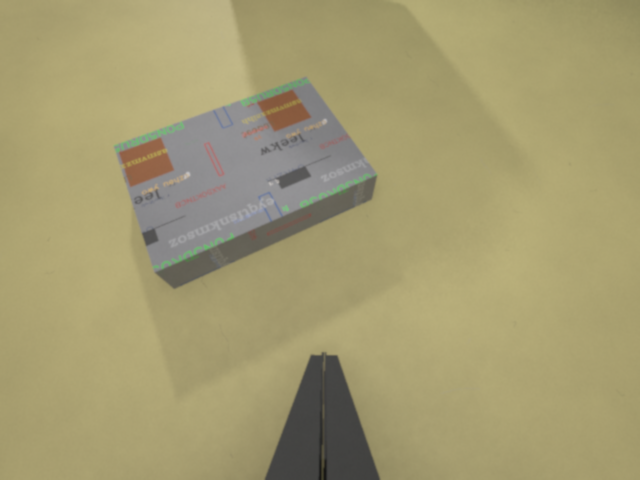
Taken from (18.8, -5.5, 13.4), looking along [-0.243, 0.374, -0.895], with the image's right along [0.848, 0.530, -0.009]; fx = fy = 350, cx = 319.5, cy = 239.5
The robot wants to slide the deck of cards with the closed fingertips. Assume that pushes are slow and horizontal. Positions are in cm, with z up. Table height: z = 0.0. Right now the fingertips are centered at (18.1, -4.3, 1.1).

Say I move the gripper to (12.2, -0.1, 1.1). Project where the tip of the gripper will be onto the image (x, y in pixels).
(257, 198)

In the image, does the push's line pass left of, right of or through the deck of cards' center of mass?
Through it

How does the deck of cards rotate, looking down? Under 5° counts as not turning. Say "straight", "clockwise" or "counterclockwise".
straight

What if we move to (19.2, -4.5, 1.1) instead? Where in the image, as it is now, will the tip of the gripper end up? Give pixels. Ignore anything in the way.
(348, 392)
